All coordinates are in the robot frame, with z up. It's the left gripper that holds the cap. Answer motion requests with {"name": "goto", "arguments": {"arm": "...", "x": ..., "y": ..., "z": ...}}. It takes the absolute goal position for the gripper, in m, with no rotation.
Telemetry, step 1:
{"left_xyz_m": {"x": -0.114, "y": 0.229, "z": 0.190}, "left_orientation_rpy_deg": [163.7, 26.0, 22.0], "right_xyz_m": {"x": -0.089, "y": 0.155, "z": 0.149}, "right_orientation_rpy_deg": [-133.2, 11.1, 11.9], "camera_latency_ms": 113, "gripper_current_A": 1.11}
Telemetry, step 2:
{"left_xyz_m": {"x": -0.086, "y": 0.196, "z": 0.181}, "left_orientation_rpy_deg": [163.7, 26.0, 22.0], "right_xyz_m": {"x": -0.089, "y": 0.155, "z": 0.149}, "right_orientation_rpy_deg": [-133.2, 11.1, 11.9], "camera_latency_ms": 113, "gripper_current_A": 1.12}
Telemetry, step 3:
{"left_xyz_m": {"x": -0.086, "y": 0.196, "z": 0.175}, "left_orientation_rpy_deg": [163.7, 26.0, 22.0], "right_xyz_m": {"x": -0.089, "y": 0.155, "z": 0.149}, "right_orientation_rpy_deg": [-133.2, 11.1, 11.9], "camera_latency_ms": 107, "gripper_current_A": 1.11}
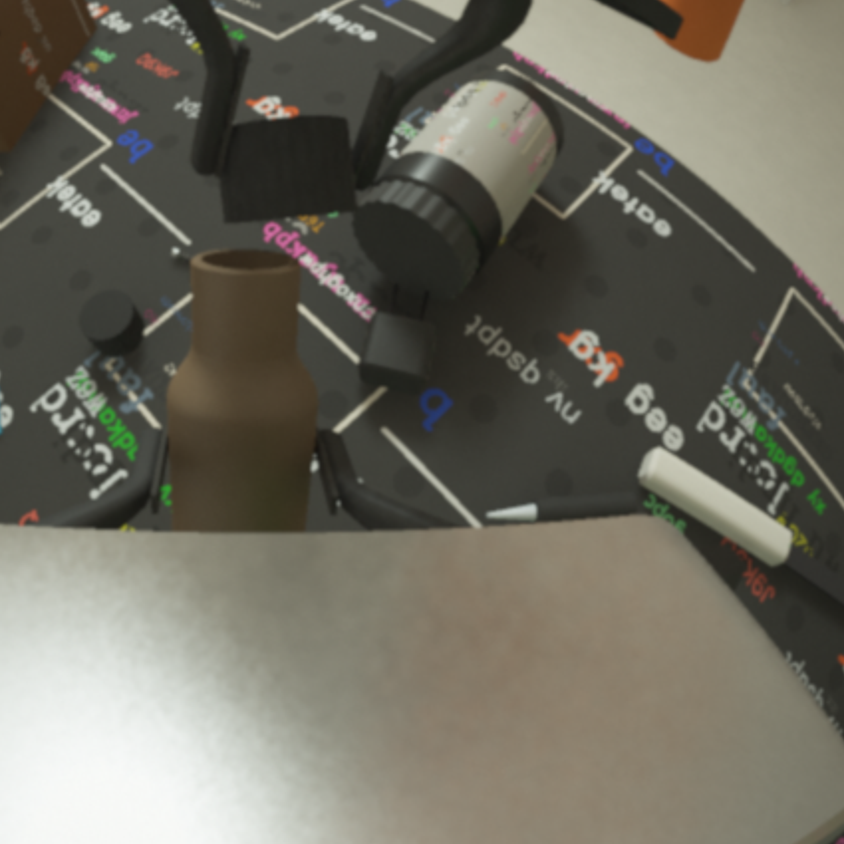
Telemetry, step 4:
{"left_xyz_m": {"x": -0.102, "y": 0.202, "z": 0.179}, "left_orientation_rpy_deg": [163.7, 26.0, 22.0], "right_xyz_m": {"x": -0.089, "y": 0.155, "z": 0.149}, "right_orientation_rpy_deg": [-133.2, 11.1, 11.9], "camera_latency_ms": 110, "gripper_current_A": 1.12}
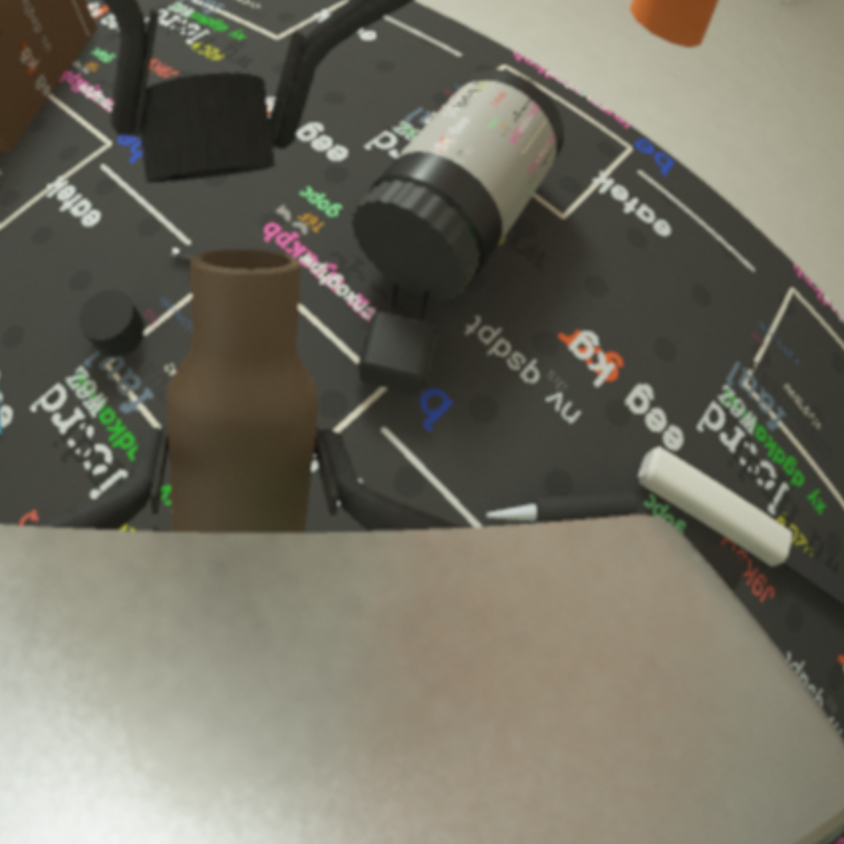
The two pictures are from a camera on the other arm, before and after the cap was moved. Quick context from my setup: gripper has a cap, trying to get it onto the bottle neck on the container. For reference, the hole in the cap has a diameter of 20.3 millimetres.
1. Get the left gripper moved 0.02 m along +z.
{"name": "goto", "arguments": {"arm": "left", "x": -0.102, "y": 0.202, "z": 0.199}}

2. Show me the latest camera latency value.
110 ms
